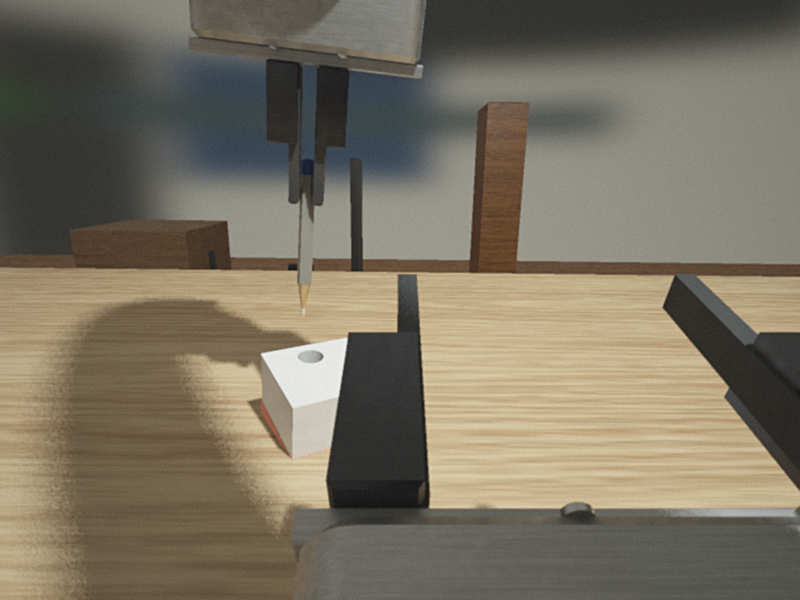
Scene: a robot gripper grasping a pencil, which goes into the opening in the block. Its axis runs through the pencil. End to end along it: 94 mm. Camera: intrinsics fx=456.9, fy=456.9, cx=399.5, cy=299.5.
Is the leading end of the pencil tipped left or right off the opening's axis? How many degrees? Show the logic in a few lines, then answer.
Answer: Leading end at [303, 316]
50 mm back along its center line: [305, 234]
If it were straight, that would be at [304, 237]
The difference has a component of 0.7 px right
At about 1.74 px/mm, that's 0.7 / 1.74 = 0.4 mm
Its back end leans asin(0.4 / 50) = 0° that way
=> 0°

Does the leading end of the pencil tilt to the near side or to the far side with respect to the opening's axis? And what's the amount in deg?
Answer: 18° to the near side

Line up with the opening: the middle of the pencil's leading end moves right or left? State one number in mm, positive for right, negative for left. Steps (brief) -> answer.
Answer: Leading end at [303, 316], opening at [310, 356]
Gap along the axis ≈ 26.4 mm
Pushed straight in, it lands at [302, 353]
Its miss has a component of 8.7 px left
Scale that way ≈ 1.61 px/mm
Offset = 8.7 / 1.61 = 5.4 mm
=> +5.4

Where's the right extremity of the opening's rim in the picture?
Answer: [324, 356]

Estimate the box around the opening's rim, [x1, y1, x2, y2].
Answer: [297, 349, 324, 363]

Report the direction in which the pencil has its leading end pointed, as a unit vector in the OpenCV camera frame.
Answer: [-0.06, 0.99, 0.10]

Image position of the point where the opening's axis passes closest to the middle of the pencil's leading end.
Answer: [312, 319]
